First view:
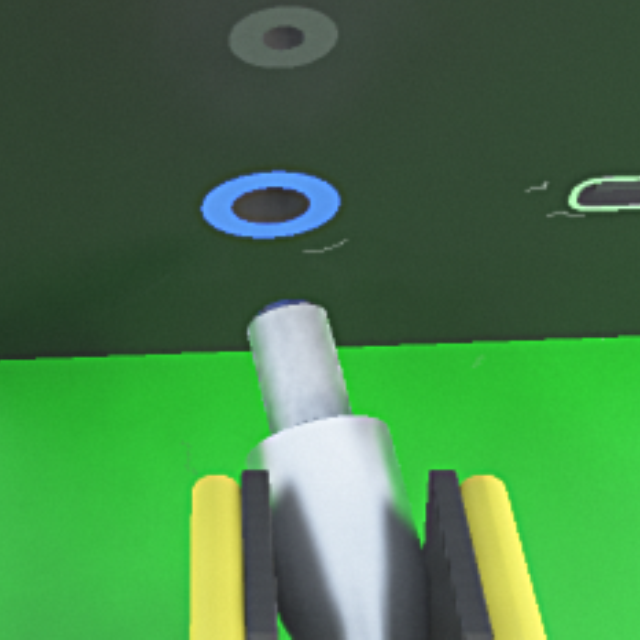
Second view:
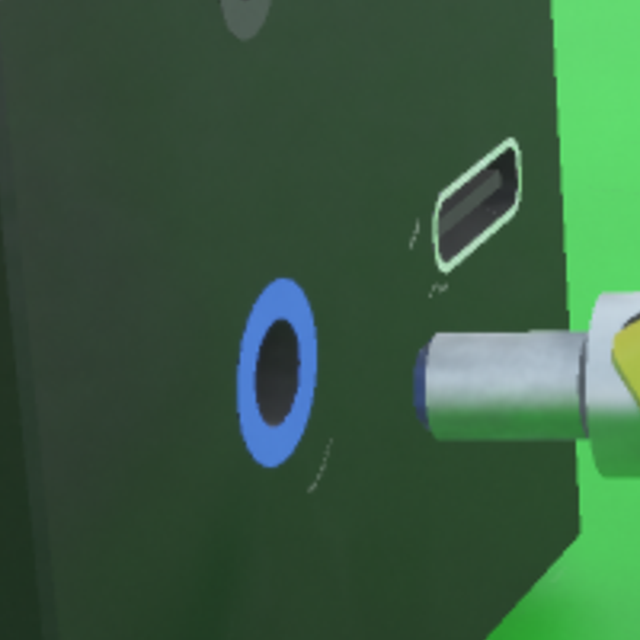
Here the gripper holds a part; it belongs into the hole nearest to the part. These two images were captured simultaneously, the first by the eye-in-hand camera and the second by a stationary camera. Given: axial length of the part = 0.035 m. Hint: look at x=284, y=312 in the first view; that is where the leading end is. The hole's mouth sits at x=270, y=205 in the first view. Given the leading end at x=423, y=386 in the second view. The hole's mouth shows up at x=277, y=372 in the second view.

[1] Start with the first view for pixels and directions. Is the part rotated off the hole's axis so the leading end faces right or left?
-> Left
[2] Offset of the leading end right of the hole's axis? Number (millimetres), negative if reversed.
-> 1
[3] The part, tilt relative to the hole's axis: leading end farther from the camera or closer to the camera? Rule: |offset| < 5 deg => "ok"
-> ok
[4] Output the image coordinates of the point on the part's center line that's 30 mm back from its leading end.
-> x=360, y=622
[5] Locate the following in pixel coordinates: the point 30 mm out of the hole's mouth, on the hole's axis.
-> x=291, y=496
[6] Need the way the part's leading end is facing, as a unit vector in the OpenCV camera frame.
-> [-0.19, -0.78, 0.60]
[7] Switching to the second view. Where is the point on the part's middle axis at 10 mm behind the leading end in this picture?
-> x=553, y=385
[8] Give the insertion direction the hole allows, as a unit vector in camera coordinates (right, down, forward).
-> [-0.95, -0.06, 0.30]
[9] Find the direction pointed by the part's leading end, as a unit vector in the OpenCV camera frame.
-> [-0.99, 0.01, 0.17]
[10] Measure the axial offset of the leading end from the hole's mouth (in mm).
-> 12 mm
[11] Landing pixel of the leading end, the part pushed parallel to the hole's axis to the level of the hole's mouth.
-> x=280, y=374
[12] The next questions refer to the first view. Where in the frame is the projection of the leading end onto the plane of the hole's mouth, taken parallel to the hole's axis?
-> x=276, y=207
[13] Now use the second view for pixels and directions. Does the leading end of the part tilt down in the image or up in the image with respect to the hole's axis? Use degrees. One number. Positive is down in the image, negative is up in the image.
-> 5
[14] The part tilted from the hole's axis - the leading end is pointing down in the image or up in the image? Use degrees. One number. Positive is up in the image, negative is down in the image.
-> -5
